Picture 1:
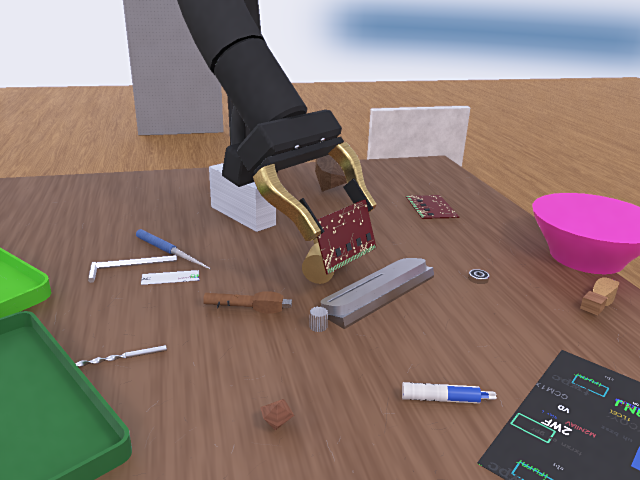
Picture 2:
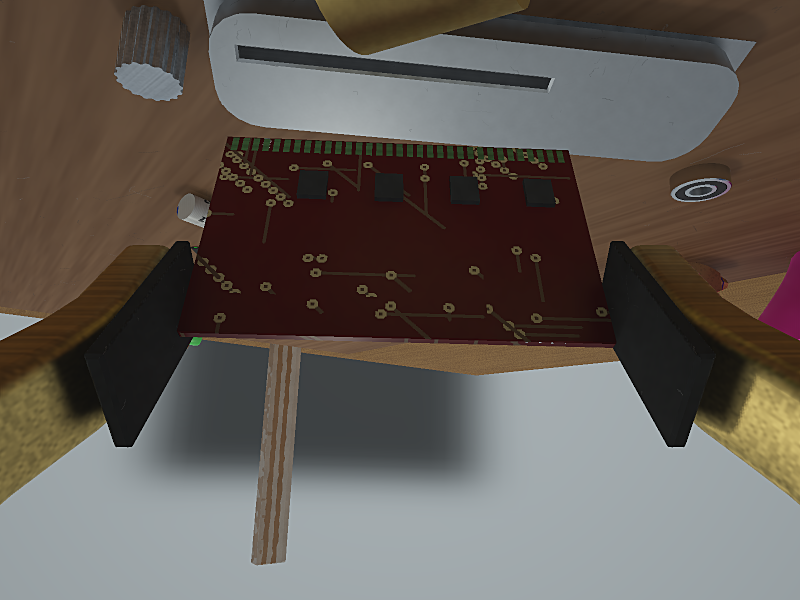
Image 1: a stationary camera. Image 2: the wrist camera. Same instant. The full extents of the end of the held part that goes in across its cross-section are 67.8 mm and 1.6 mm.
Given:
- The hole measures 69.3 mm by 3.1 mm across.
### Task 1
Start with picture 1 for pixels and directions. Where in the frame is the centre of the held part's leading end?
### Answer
[352, 260]
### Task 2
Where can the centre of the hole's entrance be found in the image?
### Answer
[357, 286]
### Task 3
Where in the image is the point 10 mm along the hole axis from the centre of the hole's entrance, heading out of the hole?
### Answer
[355, 275]
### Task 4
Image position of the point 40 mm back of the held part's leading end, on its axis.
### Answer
[342, 215]
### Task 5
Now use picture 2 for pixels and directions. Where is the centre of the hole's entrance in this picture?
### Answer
[398, 69]
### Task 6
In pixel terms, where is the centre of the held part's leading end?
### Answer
[400, 146]
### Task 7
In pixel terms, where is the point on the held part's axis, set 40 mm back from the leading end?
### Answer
[400, 312]
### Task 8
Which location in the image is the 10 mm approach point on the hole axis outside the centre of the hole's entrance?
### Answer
[398, 100]
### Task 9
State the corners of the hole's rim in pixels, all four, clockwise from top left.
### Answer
[237, 47], [551, 79], [547, 91], [238, 59]
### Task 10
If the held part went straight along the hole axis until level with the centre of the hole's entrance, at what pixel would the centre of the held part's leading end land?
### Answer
[399, 70]
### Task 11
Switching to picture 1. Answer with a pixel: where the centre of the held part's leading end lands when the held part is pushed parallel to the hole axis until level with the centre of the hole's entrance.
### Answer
[357, 286]
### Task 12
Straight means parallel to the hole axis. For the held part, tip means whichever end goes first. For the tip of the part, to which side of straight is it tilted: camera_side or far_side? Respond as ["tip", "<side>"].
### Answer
["tip", "camera_side"]
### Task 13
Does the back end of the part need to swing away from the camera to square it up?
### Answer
No
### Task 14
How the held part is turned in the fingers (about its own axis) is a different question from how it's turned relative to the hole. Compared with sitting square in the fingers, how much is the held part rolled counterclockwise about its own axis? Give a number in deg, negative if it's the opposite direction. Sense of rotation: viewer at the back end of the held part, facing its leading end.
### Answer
-3
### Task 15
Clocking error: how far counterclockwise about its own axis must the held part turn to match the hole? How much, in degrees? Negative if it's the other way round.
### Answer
-4
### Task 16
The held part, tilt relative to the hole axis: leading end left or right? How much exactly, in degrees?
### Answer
right, 3°
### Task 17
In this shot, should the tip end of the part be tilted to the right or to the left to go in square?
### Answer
It should be tilted to the left.
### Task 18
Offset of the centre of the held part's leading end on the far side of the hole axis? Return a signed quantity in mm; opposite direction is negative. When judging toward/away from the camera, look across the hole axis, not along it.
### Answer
0.1
